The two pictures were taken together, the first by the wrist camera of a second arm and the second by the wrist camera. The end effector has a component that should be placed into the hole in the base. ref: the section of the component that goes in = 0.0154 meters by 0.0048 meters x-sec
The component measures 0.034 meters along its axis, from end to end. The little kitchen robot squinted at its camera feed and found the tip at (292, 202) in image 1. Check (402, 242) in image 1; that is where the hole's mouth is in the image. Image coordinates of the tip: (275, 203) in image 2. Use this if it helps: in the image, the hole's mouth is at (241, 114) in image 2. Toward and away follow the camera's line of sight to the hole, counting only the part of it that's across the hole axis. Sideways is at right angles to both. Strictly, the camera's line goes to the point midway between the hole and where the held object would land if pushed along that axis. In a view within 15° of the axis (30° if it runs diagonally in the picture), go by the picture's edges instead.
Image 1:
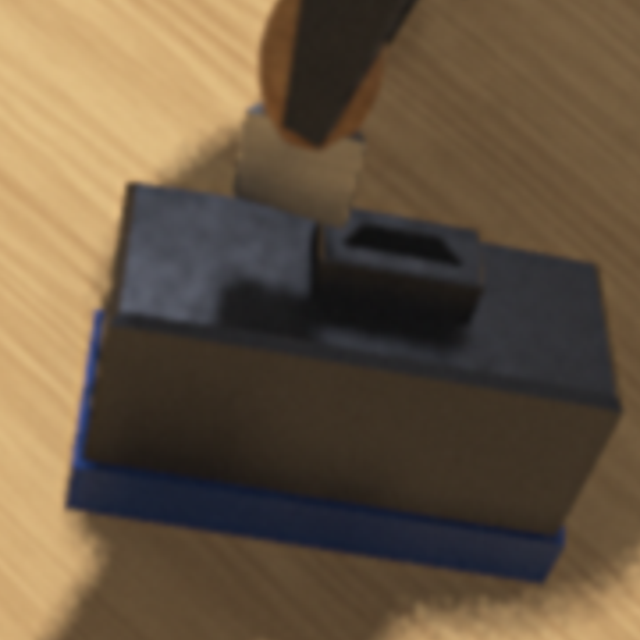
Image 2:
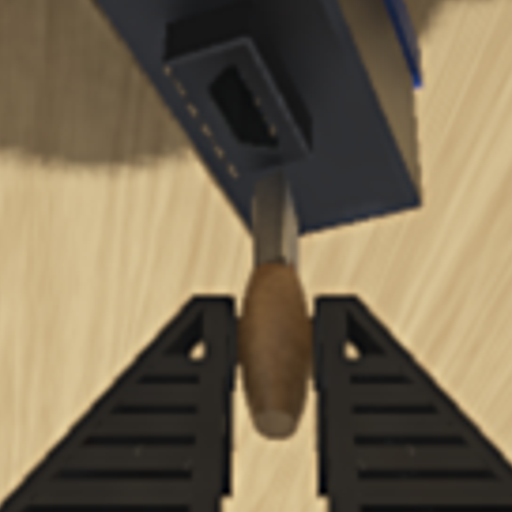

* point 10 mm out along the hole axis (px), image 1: (421, 184)
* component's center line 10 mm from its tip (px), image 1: (304, 143)
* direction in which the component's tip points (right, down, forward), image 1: [-0.02, 0.65, 0.76]
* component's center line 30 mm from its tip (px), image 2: (275, 394)
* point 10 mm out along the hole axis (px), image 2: (238, 173)
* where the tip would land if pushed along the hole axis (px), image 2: (275, 190)
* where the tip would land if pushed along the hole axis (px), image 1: (288, 215)
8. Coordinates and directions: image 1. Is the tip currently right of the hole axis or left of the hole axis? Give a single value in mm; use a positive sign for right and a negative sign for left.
-15.3
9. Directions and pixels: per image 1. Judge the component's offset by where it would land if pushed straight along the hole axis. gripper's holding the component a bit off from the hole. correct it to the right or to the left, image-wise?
to the right
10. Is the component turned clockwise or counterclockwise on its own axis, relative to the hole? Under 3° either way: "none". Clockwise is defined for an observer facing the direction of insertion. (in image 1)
clockwise
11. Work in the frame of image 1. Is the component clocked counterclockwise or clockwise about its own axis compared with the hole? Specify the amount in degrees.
clockwise, 14°
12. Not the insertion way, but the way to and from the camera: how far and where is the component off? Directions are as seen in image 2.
14.6 mm too far from the camera
